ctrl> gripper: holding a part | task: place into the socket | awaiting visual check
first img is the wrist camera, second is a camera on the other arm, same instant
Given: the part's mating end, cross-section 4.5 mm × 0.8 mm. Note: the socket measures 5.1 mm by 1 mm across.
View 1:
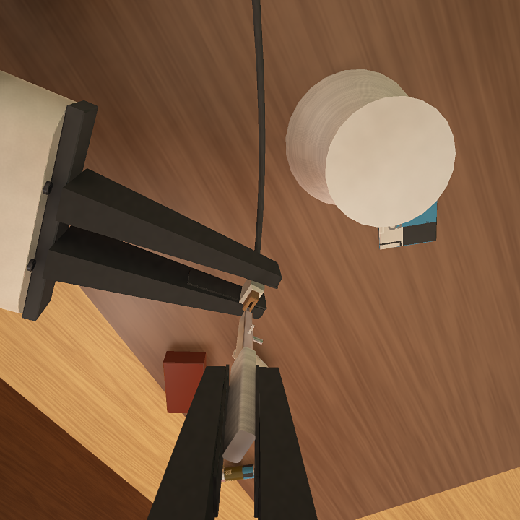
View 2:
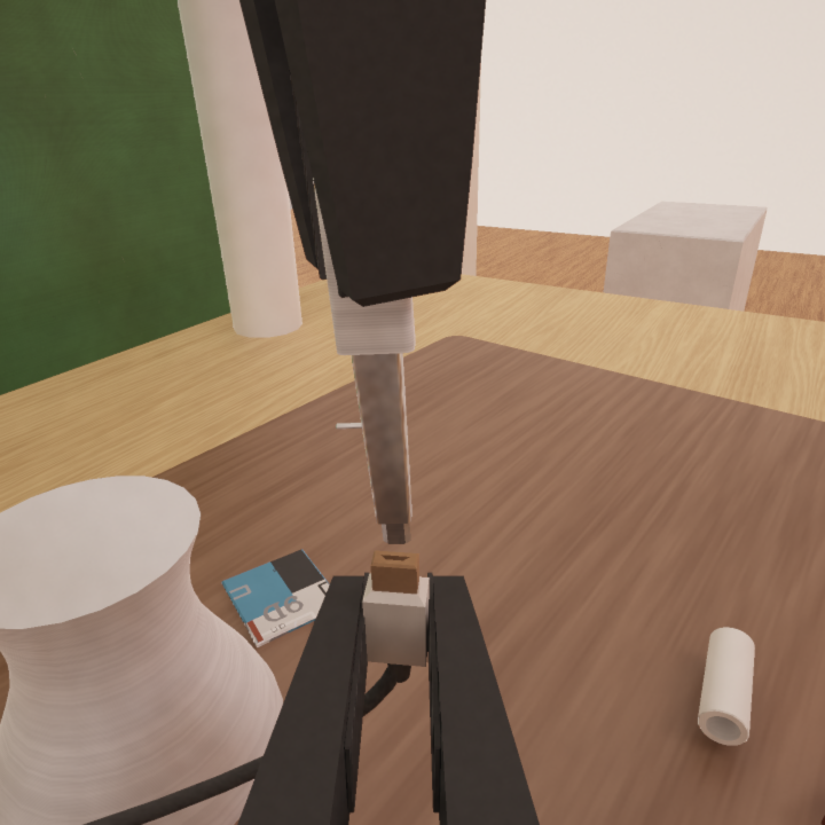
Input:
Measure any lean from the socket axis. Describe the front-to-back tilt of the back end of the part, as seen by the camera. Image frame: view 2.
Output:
Leaning away from the camera
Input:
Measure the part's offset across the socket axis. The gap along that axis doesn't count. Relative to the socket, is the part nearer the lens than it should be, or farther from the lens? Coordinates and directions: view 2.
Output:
Nearer
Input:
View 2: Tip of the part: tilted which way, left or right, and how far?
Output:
2.8° to the right
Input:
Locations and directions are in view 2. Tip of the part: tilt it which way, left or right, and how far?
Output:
2.8° to the left
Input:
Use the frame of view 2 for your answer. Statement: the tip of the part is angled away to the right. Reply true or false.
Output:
true
